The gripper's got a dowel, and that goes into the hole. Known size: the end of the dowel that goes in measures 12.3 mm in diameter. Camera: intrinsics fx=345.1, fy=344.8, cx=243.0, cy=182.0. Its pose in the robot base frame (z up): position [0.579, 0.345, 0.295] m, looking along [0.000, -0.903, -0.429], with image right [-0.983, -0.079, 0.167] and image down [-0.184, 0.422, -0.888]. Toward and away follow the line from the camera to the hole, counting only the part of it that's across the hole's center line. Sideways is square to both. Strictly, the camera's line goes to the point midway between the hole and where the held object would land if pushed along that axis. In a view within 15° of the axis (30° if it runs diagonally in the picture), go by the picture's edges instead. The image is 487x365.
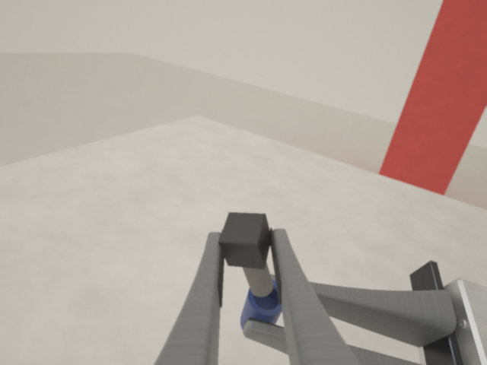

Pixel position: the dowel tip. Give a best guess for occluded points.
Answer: (261, 286)
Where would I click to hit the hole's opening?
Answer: (267, 296)
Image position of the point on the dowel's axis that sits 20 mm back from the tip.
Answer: (254, 265)
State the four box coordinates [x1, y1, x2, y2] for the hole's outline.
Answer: [254, 284, 279, 308]
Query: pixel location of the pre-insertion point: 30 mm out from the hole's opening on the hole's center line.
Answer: (278, 267)
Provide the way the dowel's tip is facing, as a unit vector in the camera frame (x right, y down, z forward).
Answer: [0.21, 0.73, 0.65]
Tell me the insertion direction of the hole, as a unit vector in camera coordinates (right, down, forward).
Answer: [-0.13, 0.68, 0.72]
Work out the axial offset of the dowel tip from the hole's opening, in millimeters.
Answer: 3.5
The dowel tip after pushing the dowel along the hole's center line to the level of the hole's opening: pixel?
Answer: (260, 289)
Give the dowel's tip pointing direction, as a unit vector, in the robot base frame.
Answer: [-0.34, -0.30, -0.89]
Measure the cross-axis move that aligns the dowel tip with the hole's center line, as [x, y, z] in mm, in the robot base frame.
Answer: [-3.7, 2.7, -1.0]
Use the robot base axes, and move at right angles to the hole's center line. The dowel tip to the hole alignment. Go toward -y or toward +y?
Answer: +y
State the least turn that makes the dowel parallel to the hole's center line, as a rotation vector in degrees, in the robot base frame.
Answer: [-2, -19, 7]
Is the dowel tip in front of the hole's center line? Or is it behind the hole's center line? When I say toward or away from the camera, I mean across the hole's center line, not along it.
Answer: Behind
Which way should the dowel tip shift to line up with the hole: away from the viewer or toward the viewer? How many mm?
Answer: 1.9 mm toward
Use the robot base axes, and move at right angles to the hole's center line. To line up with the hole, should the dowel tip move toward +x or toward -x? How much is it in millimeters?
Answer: 3.7 mm -x
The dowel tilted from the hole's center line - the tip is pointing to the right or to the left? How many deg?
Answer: 20 degrees right
